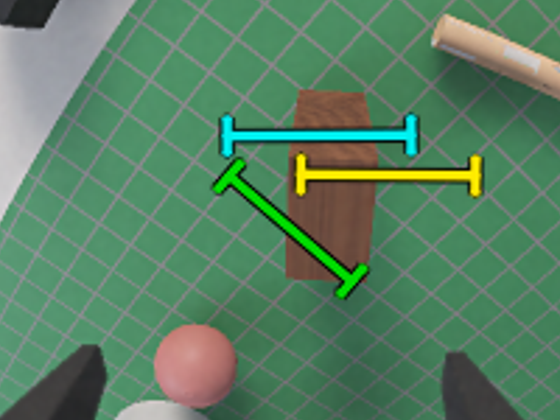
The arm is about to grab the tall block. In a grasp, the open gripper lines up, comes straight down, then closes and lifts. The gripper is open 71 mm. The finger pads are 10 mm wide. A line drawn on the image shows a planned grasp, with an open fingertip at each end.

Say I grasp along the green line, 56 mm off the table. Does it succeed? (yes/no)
no
